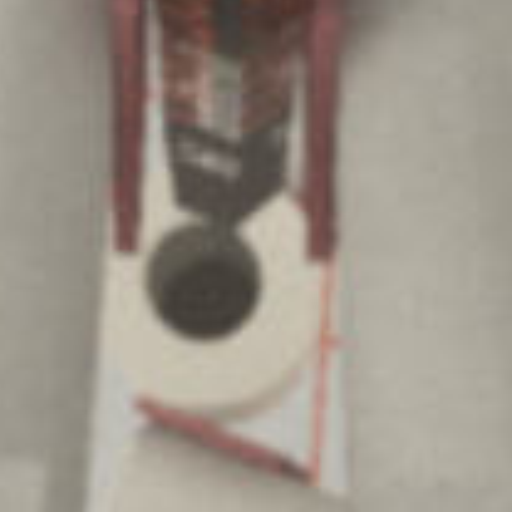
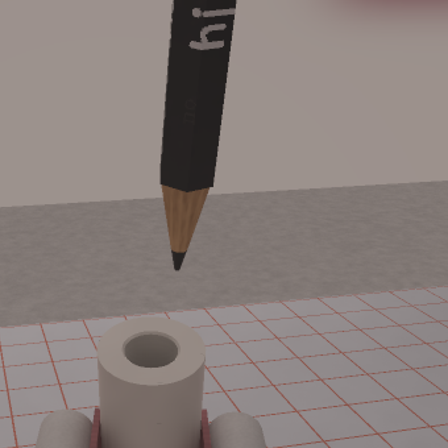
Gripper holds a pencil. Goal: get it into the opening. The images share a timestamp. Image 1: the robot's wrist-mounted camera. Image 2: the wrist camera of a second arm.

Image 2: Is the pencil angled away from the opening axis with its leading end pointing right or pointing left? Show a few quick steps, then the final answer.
Leading end at (177, 269)
30 mm back along its center line: (193, 104)
If it were straight, that would be at (182, 103)
The difference has a component of 10.7 px right
At about 6.55 px/mm, that's 10.7 / 6.55 = 1.6 mm
Its rear end leans asin(1.6 / 30) = 3° that way, so its leading end points left
=> left
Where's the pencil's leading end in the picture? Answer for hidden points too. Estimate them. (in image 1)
(222, 207)
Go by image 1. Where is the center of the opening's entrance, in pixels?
(204, 280)
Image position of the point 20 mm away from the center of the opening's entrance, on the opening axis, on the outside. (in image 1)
(197, 255)
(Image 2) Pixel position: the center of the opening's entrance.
(151, 348)
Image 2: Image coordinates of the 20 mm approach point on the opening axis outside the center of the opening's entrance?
(151, 261)
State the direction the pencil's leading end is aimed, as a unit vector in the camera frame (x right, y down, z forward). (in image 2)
[-0.03, 0.80, 0.60]
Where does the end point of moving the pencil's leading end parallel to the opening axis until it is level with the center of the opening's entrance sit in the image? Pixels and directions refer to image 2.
(174, 350)
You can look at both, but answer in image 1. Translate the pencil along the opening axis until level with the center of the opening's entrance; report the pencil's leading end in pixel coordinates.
(227, 234)
